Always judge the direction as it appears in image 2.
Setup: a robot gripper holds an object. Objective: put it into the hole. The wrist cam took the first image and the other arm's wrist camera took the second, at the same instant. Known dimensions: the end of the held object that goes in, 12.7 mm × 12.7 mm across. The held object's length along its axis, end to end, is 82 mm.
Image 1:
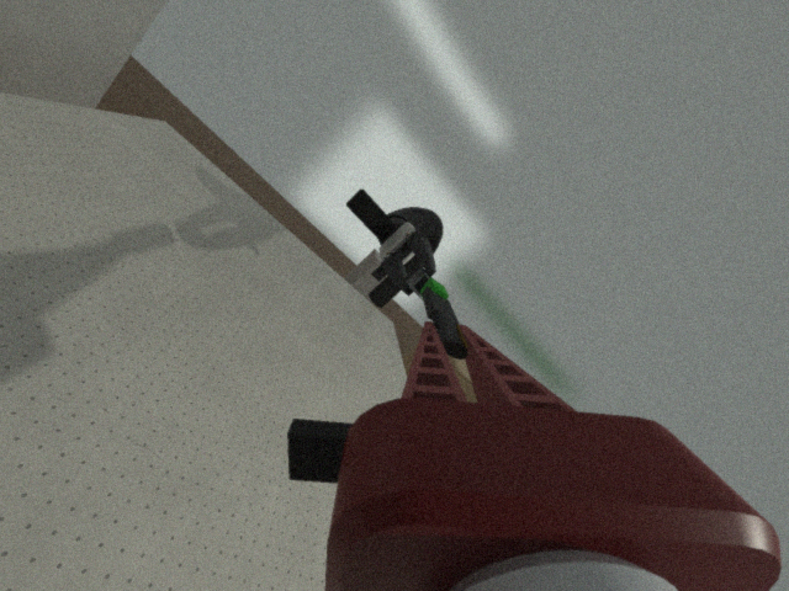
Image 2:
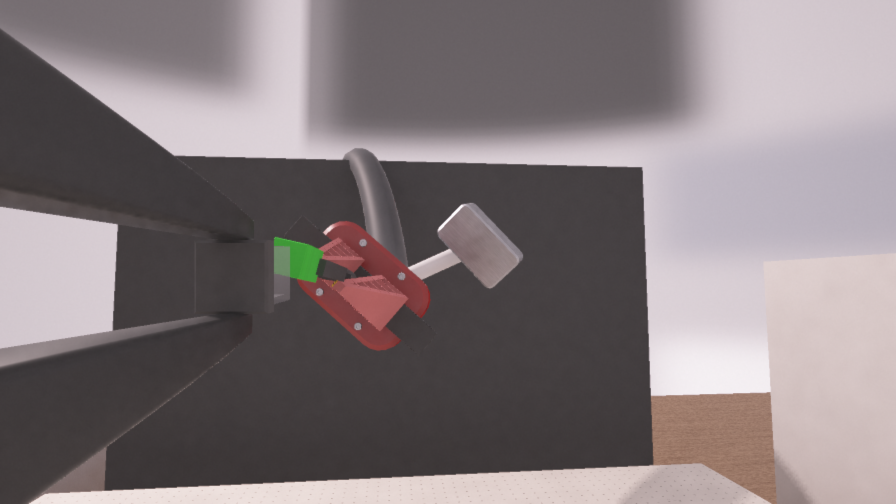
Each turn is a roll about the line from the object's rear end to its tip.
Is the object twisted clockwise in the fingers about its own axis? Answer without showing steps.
no
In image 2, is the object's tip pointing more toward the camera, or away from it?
toward
